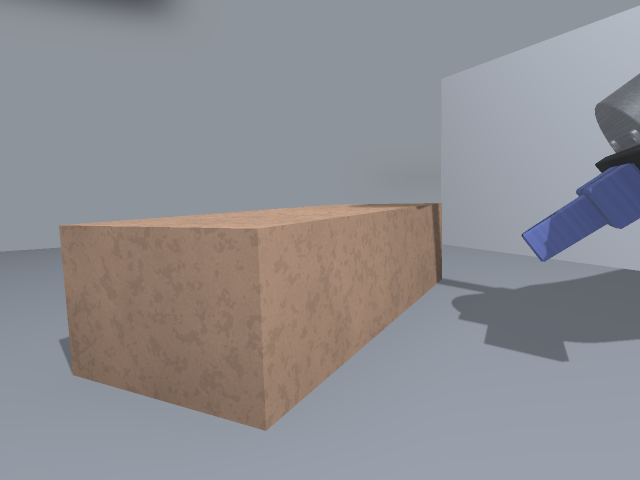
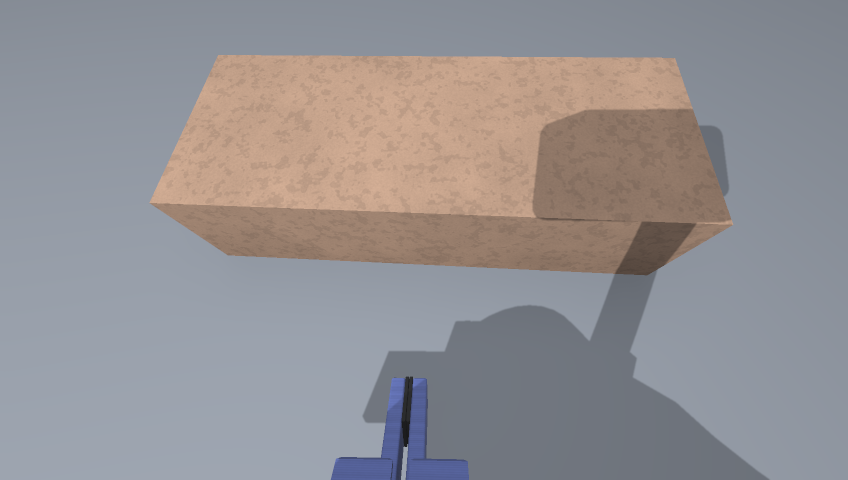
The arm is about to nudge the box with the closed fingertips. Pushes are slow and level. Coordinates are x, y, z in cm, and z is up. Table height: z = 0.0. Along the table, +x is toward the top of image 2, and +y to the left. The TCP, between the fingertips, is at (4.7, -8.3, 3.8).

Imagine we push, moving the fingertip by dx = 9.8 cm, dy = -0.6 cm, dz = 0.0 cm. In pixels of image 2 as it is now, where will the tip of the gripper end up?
(427, 153)

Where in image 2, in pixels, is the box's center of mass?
(432, 164)

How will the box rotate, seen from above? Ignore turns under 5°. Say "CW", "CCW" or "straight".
straight
